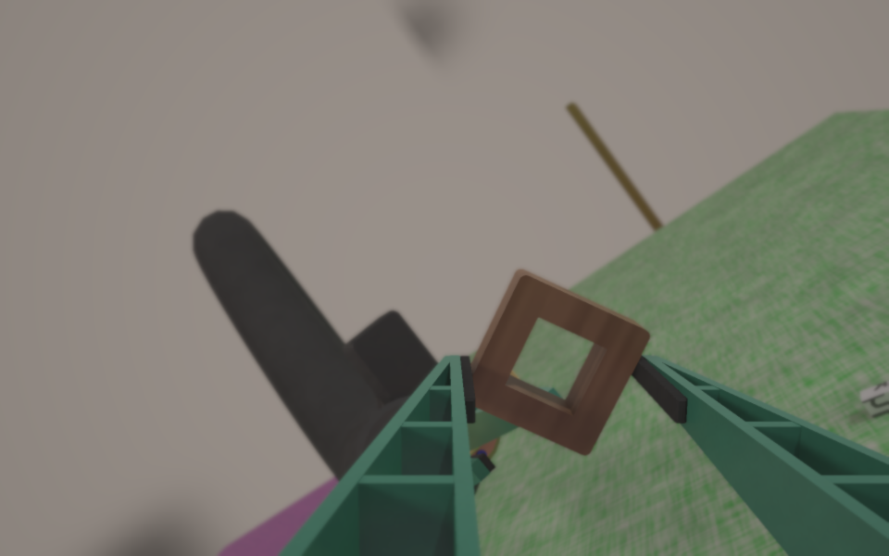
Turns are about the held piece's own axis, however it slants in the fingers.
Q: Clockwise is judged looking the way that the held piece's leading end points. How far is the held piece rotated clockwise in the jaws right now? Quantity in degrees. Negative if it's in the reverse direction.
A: 25

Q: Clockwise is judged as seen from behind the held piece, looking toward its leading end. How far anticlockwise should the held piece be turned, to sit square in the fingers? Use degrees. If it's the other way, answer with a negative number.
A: 25

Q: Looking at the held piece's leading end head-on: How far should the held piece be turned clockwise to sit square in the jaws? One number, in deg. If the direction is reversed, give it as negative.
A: 25
